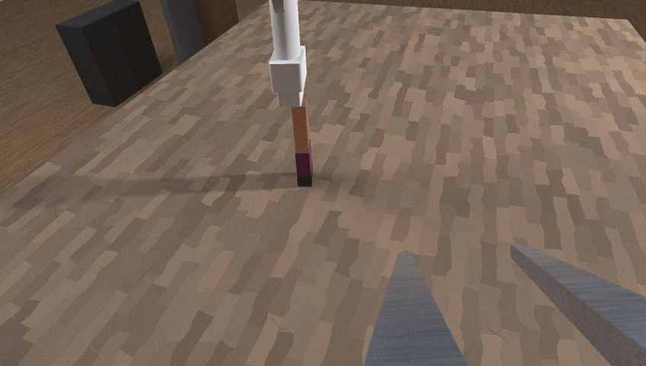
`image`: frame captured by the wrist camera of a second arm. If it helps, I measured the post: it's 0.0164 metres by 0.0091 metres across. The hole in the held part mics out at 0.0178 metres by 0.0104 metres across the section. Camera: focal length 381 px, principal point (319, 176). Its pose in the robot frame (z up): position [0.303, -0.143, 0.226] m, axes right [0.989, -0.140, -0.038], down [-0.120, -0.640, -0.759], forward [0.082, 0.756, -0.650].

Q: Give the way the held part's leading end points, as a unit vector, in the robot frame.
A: [-0.01, -0.05, -1.00]
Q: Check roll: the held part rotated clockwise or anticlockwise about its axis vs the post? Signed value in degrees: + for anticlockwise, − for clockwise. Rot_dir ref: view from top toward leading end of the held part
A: -1
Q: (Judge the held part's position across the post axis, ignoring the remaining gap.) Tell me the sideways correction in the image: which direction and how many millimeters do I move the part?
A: Right, 5 mm
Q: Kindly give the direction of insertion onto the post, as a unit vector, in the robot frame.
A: [0.00, 0.00, -1.00]
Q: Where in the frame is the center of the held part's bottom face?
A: (291, 99)
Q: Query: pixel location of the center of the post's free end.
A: (299, 100)
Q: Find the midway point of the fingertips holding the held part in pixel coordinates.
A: (281, 4)
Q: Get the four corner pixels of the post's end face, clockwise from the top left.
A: (293, 94), (306, 94), (305, 106), (291, 106)
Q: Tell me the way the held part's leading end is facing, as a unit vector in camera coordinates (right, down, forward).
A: [0.03, 0.79, 0.61]
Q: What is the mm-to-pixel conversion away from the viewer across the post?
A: 0.8
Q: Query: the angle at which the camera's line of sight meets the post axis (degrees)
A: 61°
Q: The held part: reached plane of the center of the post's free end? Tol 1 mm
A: Yes
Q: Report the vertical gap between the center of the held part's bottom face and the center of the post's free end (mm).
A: 1 mm
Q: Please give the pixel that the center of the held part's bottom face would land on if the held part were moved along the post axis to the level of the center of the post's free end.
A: (291, 100)
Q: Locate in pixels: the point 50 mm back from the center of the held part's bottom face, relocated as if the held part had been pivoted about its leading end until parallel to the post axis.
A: (284, 20)
